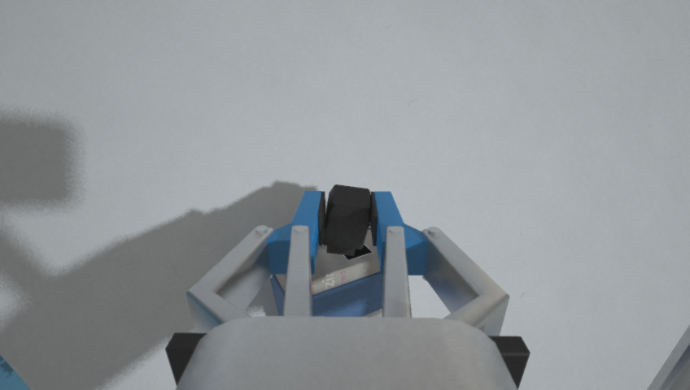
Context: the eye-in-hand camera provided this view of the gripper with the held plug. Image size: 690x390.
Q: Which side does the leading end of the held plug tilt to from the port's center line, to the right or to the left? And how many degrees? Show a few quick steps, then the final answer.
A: Leading end at [340, 245]
30 mm back along its center line: [348, 208]
If it were straight, that would be at [340, 196]
The difference has a component of 8.7 px to the right
At about 1.98 px/mm, that's 8.7 / 1.98 = 4.4 mm
Its back end leans asin(4.4 / 30) = 8° that way, so its leading end points to the left
So: left, 8°

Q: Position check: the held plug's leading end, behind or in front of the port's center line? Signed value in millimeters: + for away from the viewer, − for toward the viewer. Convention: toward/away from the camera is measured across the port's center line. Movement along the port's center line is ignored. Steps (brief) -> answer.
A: Leading end at [340, 245], port at [354, 250]
Gap along the axis ≈ 6.0 mm
Pushed straight in, it lands at [340, 254]
Its miss has a component of 4.5 px toward the viewer
Scale that way ≈ 1.01 px/mm
Offset = 4.5 / 1.01 = 4.5 mm
So: -4.5

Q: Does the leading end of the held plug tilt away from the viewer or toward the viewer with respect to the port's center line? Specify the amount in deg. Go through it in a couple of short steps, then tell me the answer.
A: If it were straight, the held plug would be seen about 57° from end-on
It's seen about 38° from end-on
Its back end leans 57 - 38 = 19° toward the viewer, so its leading end points away from the viewer
So: away, 19°

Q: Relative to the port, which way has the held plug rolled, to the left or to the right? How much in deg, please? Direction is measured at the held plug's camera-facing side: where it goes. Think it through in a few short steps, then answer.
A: Across its leading end, its midline runs from [327, 244] to [353, 247]
Matched to the port, that would run from [328, 249] to [352, 241]
So it's rolled about 29° to the left
So: left, 29°
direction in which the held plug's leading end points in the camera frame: [-0.15, 0.71, 0.68]
